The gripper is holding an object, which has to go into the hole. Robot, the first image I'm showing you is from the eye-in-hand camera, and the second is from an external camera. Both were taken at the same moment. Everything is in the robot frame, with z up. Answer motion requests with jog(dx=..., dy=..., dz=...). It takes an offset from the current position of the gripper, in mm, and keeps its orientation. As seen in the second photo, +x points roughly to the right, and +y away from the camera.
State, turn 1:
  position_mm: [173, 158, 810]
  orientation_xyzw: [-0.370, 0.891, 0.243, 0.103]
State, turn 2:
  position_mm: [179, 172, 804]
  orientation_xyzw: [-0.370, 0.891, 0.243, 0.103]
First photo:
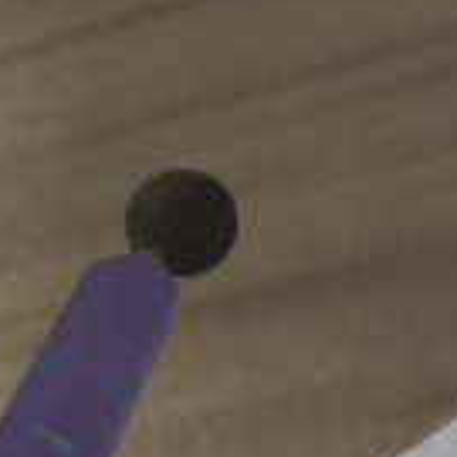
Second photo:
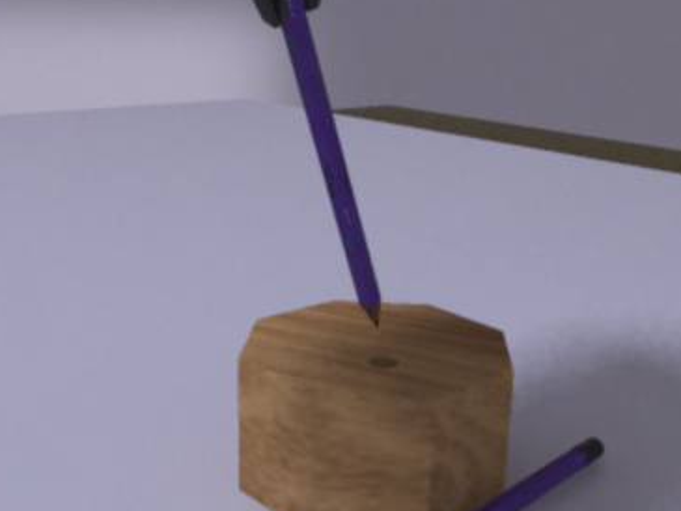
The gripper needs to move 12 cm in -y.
jog(dx=0, dy=-120, dz=0)
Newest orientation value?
[-0.370, 0.891, 0.243, 0.103]
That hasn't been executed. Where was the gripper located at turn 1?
[173, 158, 810]
